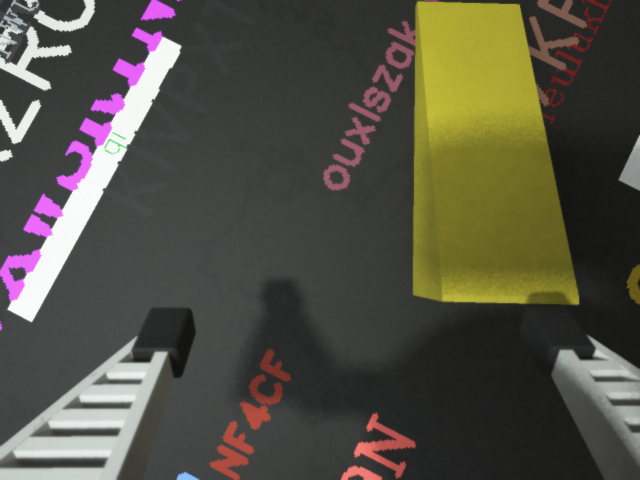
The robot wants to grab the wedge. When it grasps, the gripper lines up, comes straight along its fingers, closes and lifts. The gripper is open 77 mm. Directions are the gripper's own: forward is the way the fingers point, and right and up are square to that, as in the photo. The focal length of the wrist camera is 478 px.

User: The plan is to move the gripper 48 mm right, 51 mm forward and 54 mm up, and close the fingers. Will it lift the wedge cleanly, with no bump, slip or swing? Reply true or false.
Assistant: false

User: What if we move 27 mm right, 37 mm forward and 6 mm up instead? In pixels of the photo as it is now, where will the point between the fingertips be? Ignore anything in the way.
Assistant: [440, 221]

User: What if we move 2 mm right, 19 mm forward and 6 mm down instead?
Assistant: [358, 291]

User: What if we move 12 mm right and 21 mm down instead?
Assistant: [402, 383]

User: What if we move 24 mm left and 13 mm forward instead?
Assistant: [260, 287]

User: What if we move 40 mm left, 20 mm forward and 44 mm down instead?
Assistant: [220, 385]

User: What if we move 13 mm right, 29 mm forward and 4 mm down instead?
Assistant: [393, 265]

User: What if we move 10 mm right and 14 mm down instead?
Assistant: [395, 362]
